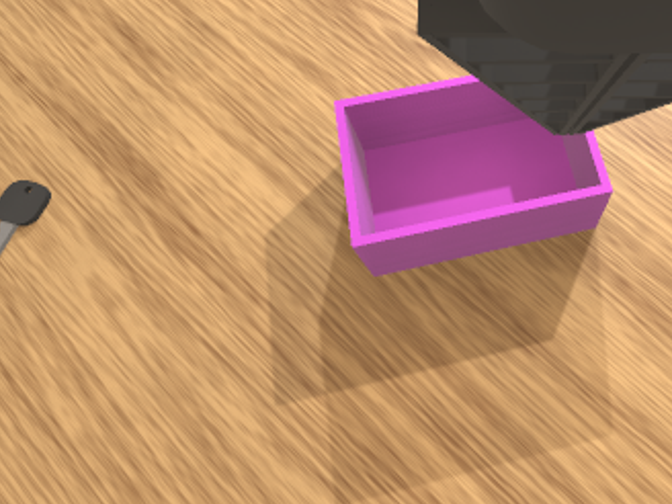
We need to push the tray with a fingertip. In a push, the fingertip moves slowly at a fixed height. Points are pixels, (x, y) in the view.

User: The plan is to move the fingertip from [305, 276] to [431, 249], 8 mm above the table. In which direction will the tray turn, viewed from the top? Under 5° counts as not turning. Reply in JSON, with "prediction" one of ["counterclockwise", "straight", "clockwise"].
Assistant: {"prediction": "counterclockwise"}
